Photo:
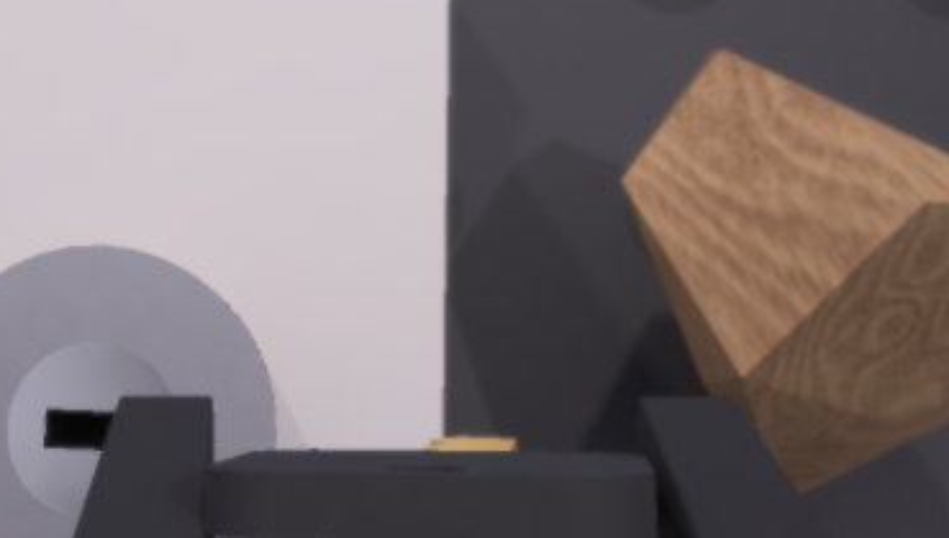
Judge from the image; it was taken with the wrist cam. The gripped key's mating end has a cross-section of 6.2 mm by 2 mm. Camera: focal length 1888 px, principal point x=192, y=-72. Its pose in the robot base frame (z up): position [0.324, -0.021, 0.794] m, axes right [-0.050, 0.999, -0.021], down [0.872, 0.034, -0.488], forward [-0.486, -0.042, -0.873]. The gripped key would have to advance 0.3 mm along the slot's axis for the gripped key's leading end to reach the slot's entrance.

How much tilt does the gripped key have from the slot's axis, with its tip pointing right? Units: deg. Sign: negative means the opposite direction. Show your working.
Tip at x=472, y=452
30 mm back along its center line: x=445, y=481
If it were straight, that would be at x=534, y=483
The difference has a component of 87.8 px left
At about 18.56 px/mm, that's 87.8 / 18.56 = 4.7 mm
Its back end leans asin(4.7 / 30) = 9° that way, so its tip points right
Answer: 9

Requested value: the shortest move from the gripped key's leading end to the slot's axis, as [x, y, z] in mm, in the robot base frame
[-0.3, -26.5, 0.1]

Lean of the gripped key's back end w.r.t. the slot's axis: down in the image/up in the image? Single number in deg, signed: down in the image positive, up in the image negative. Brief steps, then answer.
Tip at x=472, y=452
30 mm back along its center line: x=445, y=481
If it were straight, that would be at x=534, y=483
The difference has a component of 1.7 px up in the image
At about 19.2 px/mm, that's 1.7 / 19.2 = 0.1 mm
Its back end leans asin(0.1 / 30) = 0° that way
Answer: 0

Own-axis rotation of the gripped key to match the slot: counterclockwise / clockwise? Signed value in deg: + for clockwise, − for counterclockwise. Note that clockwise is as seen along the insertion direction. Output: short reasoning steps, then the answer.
Across its tip, its midline runs from x=459, y=452 to x=486, y=452
Matched to the slot, that would run from x=459, y=451 to x=486, y=453
So it's rolled about 2° counterclockwise
Answer: 2

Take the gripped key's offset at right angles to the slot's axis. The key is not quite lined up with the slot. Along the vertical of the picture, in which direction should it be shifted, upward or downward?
Upward

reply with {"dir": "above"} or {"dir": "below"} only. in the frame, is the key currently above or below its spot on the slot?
{"dir": "below"}

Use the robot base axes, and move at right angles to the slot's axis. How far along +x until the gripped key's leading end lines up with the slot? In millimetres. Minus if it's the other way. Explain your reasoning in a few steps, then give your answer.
Move right ≈ -26.5 mm, along [-0.04, 1.00, 0.01]
Move down in the image ≈ -1.4 mm, along [0.96, 0.04, -0.29]
x: -26.5 × -0.04 + -1.4 × 0.96 = -0.3 mm
Answer: -0.3

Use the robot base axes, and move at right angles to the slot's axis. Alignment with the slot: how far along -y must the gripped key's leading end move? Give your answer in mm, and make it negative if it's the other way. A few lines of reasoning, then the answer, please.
Move right ≈ -26.5 mm, along [-0.04, 1.00, 0.01]
Move down in the image ≈ -1.4 mm, along [0.96, 0.04, -0.29]
y: -26.5 × 1.0 + -1.4 × 0.04 = -26.6 mm
Answer: 26.6

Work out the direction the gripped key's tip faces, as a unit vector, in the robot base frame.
[-0.29, 0.16, -0.94]
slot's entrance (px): x=93, y=430
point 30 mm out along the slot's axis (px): x=46, y=454
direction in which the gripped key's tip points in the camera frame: [0.19, 0.21, 0.96]
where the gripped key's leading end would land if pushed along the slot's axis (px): x=472, y=452
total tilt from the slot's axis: 9°
